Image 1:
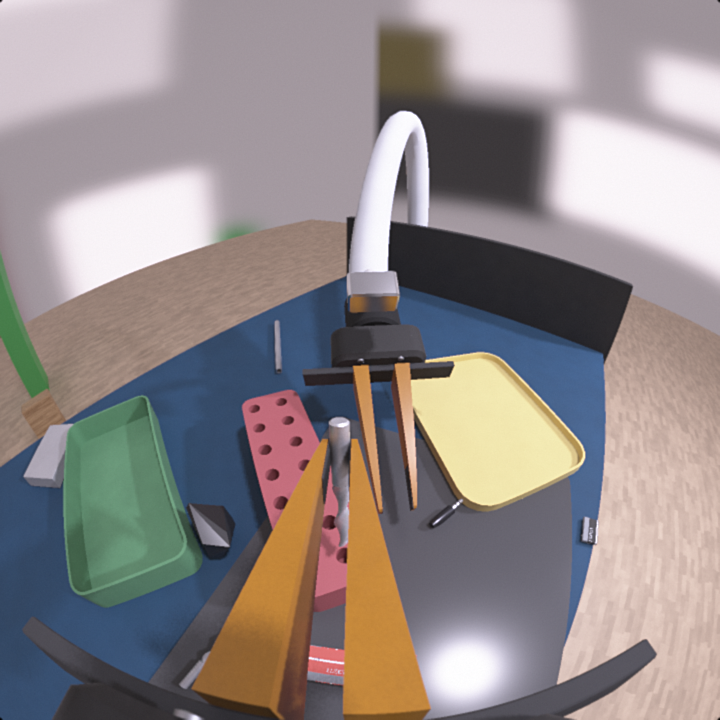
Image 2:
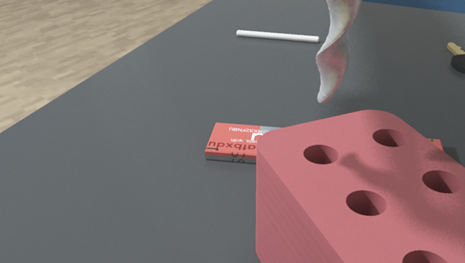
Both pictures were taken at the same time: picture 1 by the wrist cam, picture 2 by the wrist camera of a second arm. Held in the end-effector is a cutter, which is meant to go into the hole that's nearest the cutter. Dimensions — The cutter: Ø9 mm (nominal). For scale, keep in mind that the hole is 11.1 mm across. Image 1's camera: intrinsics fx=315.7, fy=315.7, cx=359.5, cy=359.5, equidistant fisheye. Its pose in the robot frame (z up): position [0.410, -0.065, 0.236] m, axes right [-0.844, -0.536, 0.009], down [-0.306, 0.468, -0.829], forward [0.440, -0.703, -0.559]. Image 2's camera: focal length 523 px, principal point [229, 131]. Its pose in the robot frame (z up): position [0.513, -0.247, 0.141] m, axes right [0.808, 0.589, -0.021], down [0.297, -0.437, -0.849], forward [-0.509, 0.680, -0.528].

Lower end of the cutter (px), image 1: [343, 542]
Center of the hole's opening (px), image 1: [344, 555]
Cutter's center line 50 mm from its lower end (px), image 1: [340, 467]
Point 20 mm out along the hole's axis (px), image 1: [343, 543]
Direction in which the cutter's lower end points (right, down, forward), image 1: [0.00, 0.98, 0.22]
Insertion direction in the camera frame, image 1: [-0.01, 0.83, 0.56]
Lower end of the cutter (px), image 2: [326, 92]
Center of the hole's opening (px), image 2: [321, 154]
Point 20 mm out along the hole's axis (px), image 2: [325, 98]
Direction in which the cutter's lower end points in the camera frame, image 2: [0.03, 0.60, 0.80]
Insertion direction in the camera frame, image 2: [0.02, 0.85, 0.53]
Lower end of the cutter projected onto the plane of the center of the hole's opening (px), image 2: [321, 154]
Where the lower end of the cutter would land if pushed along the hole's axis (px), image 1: [344, 555]
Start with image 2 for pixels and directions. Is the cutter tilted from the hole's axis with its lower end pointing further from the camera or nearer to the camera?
Further
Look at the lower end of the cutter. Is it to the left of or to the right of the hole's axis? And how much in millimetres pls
0.0 mm
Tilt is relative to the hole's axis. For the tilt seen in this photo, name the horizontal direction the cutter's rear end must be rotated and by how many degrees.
Left, 3°
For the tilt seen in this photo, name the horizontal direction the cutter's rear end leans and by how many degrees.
Right, 3°
